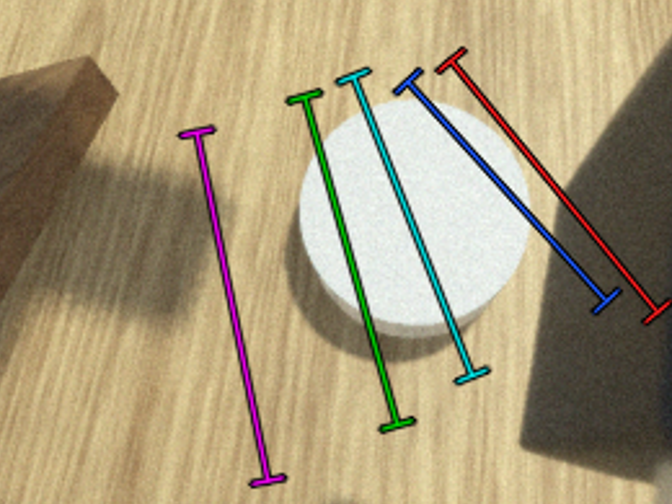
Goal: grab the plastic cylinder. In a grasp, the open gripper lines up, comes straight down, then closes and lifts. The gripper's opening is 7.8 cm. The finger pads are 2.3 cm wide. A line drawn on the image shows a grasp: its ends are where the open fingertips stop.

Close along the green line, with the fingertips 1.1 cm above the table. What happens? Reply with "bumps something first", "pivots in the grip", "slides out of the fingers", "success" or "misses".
success
